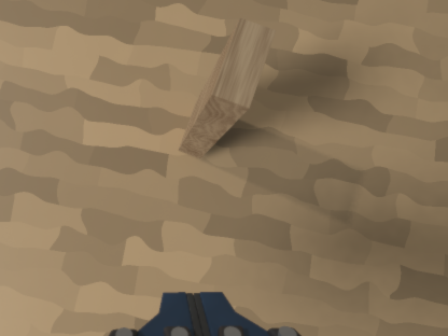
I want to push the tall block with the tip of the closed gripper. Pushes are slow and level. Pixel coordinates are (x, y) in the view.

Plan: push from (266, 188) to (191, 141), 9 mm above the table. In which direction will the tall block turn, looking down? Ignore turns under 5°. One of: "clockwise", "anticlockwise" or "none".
clockwise
